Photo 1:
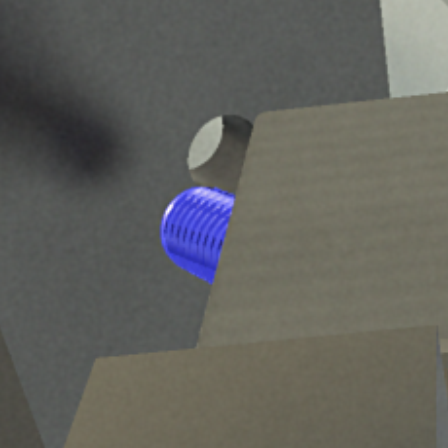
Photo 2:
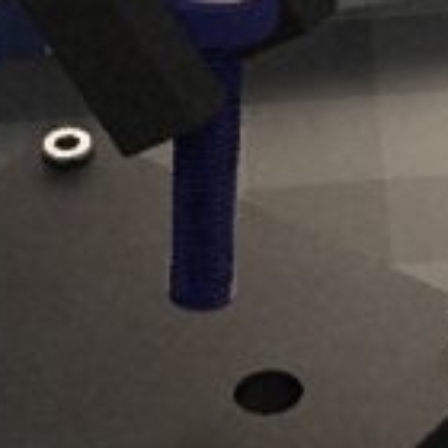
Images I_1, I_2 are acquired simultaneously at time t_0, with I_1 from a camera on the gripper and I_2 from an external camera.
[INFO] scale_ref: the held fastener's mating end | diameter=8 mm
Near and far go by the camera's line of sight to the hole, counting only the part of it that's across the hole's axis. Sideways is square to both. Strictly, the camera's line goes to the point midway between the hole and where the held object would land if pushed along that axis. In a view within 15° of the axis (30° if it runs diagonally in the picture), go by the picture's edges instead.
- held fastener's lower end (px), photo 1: [199, 228]
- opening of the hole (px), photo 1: [225, 155]
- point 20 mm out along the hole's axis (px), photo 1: [338, 223]
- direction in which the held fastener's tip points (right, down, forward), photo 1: [-0.58, -0.25, 0.77]
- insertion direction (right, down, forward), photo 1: [-0.62, -0.38, 0.69]
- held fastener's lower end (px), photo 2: [200, 296]
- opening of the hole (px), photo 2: [268, 392]
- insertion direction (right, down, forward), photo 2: [0.00, 0.85, 0.53]
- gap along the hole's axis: 10.7 mm
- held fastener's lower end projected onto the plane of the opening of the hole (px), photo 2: [206, 366]
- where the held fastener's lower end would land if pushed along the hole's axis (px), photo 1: [144, 190]
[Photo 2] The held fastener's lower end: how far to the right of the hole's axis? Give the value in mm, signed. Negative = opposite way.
-7.0
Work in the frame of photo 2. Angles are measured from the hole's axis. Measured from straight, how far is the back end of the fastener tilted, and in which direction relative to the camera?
7°, away from the camera
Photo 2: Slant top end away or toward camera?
toward
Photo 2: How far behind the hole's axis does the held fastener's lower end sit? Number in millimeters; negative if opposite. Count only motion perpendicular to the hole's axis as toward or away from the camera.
5.7
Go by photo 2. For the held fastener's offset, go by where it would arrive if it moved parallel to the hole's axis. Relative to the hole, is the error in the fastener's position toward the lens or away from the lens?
Away from the lens
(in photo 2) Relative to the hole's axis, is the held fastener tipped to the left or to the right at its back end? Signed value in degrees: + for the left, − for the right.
-6
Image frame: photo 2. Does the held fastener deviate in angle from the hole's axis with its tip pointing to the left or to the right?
left
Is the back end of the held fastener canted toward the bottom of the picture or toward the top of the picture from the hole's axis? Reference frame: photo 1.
up
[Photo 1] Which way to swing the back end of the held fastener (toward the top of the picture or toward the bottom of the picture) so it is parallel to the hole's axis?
down
